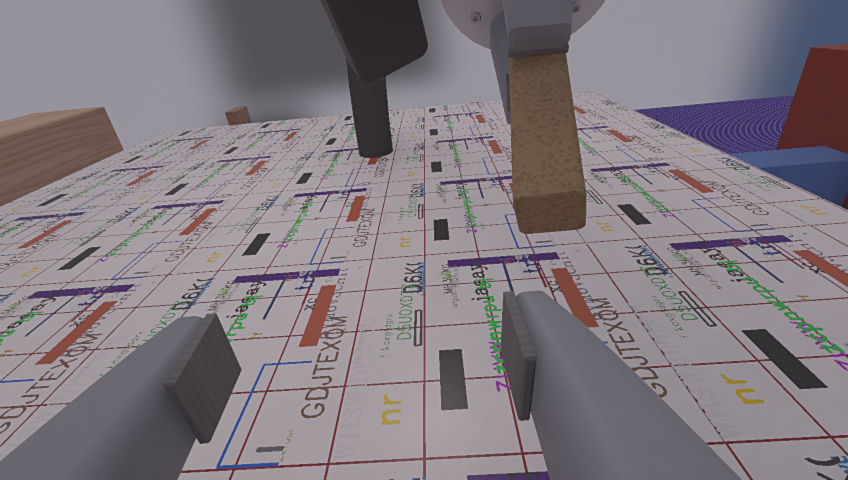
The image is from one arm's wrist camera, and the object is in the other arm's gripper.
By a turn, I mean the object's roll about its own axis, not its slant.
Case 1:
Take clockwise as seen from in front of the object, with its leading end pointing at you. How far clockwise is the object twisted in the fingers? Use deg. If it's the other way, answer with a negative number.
-9
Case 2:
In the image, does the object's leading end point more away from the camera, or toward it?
Toward
